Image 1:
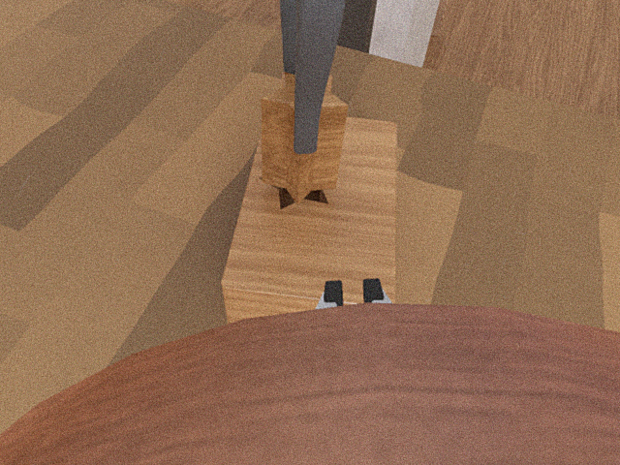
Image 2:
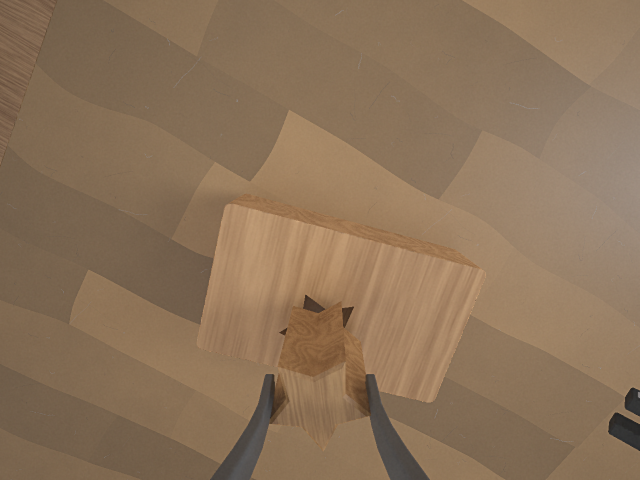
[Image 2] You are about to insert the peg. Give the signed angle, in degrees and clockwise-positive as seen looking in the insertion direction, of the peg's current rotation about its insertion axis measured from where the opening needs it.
-22°

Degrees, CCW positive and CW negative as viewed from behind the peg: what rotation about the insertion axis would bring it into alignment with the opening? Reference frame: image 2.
-22°

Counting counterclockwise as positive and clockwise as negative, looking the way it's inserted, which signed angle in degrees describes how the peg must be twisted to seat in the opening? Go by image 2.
-22°

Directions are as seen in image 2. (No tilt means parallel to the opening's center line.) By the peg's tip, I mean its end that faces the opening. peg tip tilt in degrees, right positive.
2

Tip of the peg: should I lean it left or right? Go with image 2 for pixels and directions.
Left.

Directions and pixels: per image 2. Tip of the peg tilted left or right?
Right
